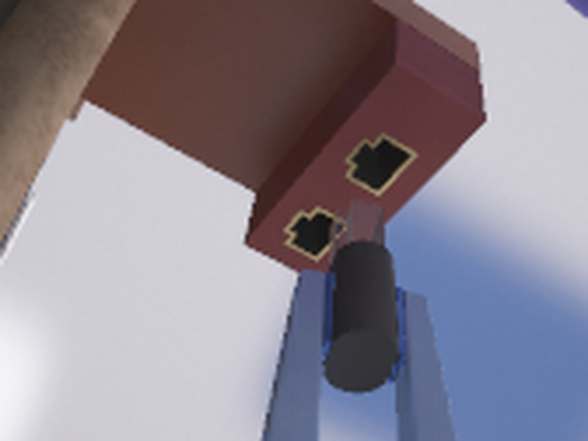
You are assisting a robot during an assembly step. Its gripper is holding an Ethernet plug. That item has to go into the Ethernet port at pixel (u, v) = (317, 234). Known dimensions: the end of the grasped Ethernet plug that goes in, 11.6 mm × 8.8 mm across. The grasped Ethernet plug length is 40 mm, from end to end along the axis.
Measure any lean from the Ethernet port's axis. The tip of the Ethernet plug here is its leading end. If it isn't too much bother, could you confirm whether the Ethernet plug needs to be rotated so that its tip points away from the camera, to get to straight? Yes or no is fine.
No
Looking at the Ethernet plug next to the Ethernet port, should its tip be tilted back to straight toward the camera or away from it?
Its tip should be tilted back toward the camera.
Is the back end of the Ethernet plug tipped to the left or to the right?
right
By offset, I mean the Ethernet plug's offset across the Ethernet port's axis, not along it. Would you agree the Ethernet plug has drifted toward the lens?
Yes
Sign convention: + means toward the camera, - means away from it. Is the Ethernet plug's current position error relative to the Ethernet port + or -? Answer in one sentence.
The error is +.
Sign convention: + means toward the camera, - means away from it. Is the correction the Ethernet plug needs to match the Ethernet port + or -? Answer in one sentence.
The correction is -.
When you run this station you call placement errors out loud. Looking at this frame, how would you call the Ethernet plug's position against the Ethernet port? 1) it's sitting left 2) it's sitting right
2
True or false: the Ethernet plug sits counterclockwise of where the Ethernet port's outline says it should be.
True.
